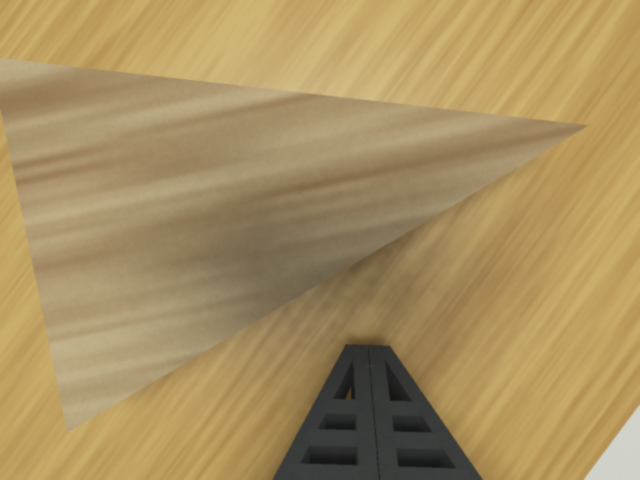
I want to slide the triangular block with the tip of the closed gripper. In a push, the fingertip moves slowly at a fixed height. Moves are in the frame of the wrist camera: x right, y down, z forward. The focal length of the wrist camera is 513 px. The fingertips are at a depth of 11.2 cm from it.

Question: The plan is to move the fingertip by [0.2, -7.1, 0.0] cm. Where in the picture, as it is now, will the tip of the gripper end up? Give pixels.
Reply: [374, 34]

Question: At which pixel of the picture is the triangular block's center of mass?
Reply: [227, 209]

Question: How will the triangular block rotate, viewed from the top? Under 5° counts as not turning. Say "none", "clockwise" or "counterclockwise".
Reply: counterclockwise
